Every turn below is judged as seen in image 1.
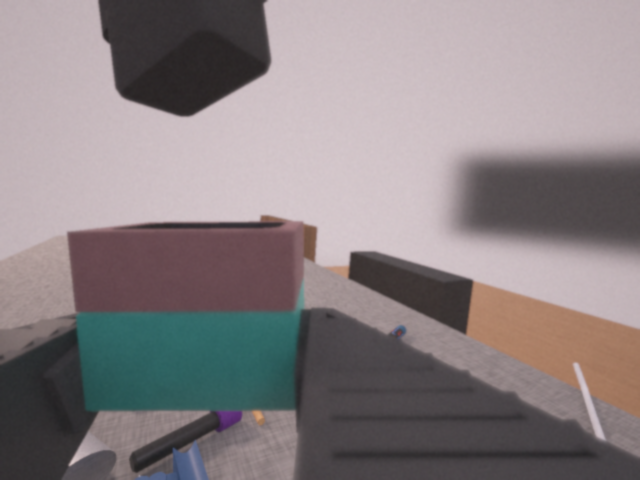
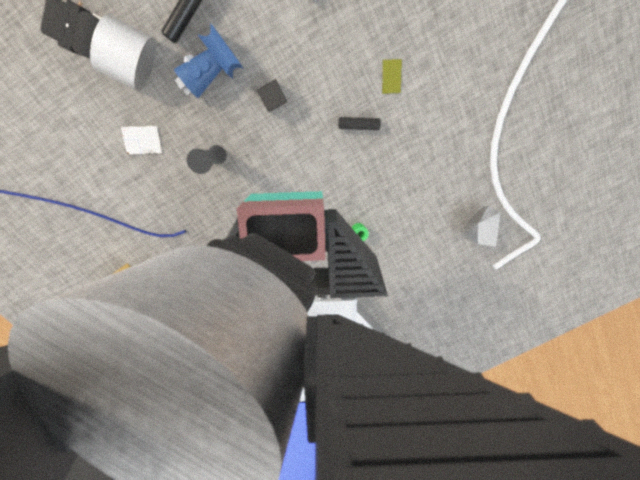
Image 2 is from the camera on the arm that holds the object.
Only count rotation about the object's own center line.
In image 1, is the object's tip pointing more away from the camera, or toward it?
Toward

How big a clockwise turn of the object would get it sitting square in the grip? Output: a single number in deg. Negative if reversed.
32
